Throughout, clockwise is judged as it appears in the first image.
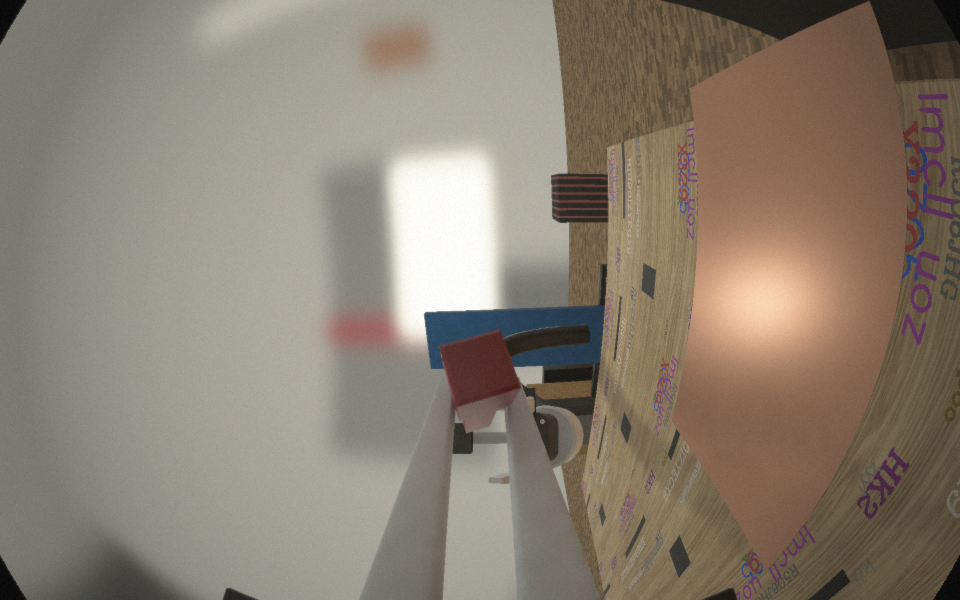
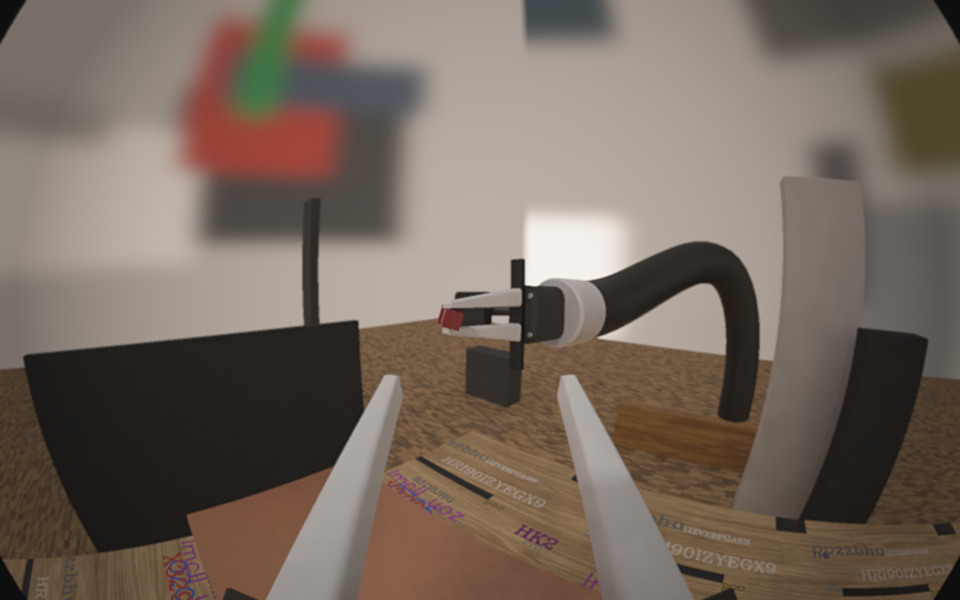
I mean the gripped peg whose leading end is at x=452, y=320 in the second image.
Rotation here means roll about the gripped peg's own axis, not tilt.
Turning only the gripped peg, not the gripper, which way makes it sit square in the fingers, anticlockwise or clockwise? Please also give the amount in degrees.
17° clockwise
